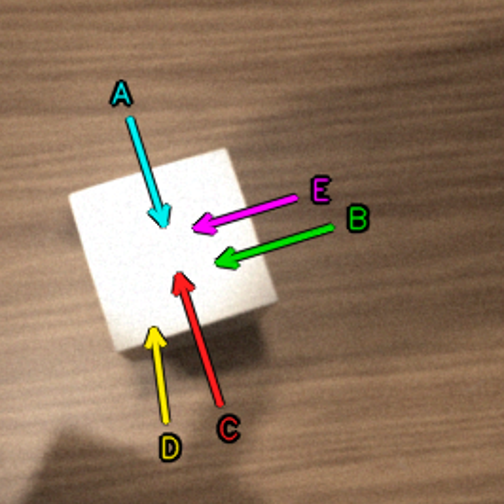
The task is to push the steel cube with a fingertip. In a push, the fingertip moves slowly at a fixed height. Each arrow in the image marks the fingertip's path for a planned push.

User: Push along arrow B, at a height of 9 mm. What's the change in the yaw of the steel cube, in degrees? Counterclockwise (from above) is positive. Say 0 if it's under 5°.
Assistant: 0
